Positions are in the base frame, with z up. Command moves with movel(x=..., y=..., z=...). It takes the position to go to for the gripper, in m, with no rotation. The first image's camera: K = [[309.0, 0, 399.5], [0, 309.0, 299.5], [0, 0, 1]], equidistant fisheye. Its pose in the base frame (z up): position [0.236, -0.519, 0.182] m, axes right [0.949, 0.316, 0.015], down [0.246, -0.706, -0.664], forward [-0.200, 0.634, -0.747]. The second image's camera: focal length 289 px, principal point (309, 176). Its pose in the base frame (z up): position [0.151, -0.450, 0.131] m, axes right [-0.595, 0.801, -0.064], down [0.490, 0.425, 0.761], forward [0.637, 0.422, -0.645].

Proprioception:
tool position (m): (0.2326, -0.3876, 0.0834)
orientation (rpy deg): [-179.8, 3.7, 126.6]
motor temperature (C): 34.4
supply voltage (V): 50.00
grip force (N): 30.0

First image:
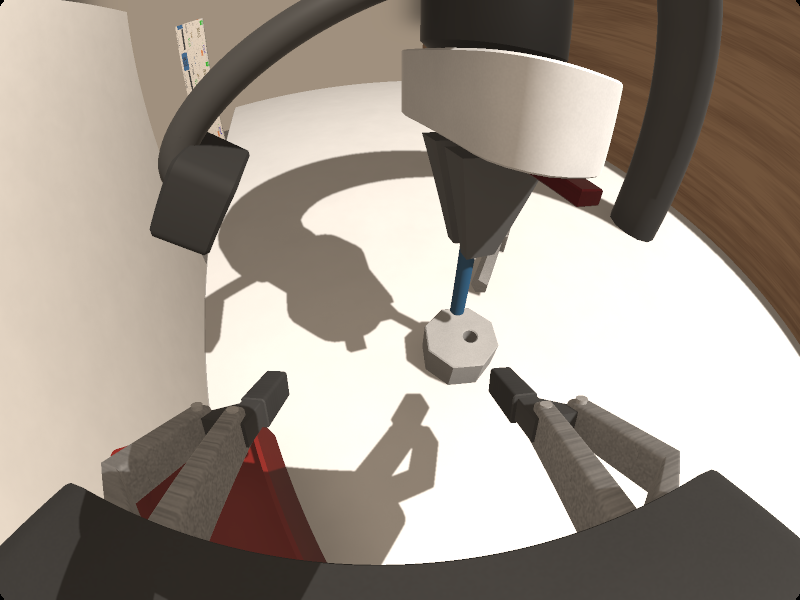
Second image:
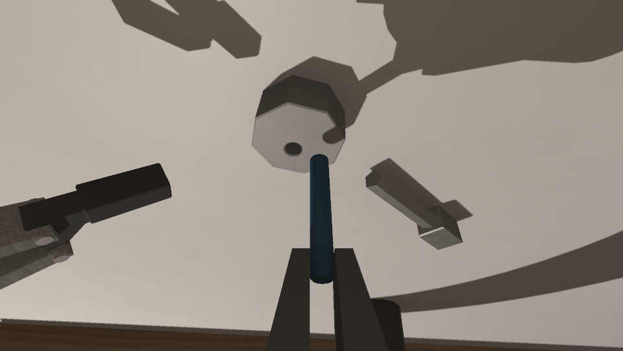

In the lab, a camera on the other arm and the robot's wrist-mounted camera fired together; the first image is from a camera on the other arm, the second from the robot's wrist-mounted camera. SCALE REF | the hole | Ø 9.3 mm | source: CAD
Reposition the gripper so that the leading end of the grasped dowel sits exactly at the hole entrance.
movel(x=0.2448, y=-0.3958, z=0.0727)
